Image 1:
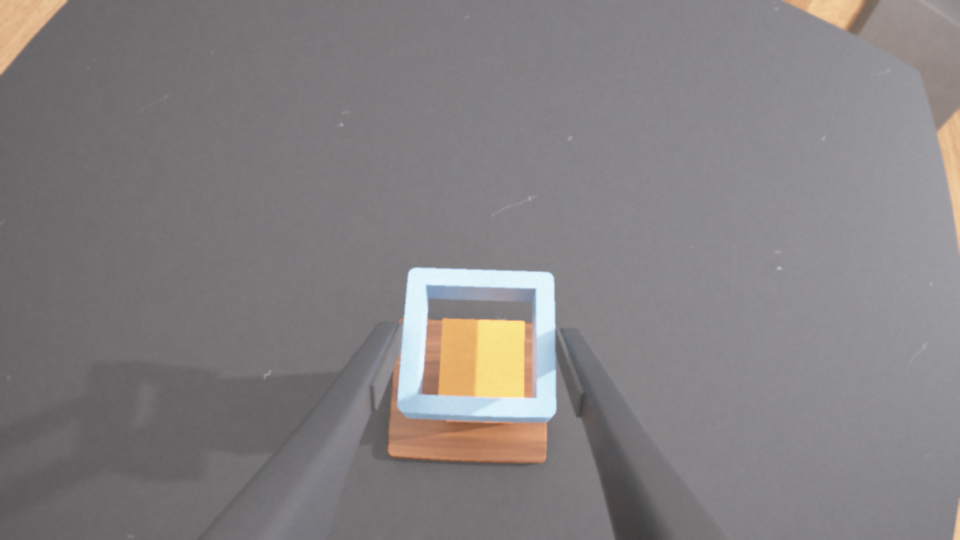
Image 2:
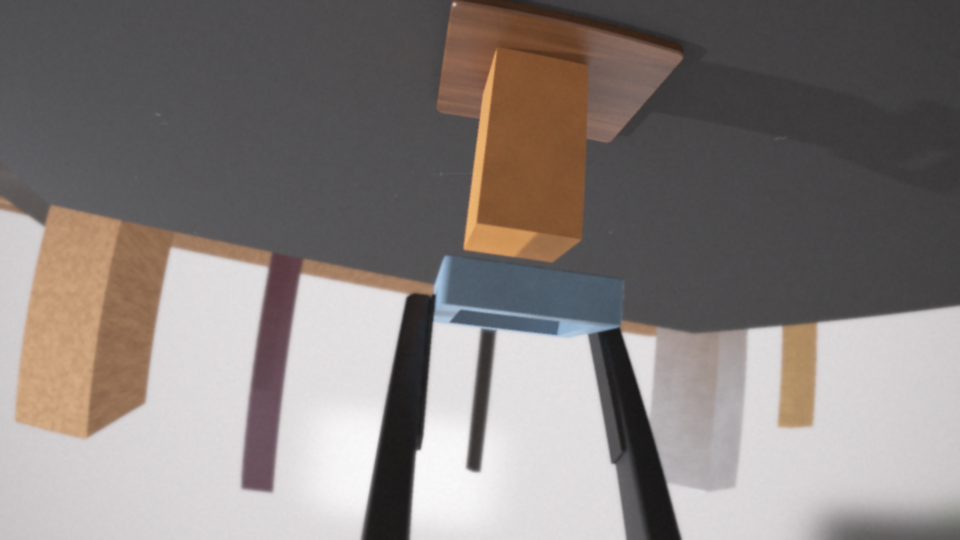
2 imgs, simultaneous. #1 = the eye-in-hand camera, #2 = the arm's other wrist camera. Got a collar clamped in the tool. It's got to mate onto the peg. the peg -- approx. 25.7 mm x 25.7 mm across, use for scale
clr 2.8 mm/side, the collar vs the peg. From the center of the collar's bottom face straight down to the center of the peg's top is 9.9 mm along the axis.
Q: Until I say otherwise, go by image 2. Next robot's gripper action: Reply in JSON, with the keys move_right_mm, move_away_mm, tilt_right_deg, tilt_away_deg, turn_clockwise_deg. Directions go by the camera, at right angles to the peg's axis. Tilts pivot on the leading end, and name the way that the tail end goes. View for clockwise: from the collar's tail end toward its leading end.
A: {"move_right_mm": -1.2, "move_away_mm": -0.3, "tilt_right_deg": 0, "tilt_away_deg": 0, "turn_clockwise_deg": 0}
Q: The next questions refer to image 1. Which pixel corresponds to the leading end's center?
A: [478, 350]
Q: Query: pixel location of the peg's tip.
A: [482, 359]
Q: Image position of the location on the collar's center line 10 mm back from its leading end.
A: [478, 340]
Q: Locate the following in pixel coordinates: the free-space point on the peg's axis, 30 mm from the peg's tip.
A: [484, 329]
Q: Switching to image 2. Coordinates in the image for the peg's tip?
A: [518, 244]
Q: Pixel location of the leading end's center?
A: [519, 282]
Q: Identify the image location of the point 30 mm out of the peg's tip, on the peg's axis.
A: [506, 361]
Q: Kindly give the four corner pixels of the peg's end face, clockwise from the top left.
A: [476, 223], [581, 239], [552, 262], [463, 249]
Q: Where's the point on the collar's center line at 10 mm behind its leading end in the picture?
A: [515, 321]
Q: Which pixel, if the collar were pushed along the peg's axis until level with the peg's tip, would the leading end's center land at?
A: [523, 245]
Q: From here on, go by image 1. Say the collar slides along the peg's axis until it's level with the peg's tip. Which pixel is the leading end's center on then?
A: [478, 359]
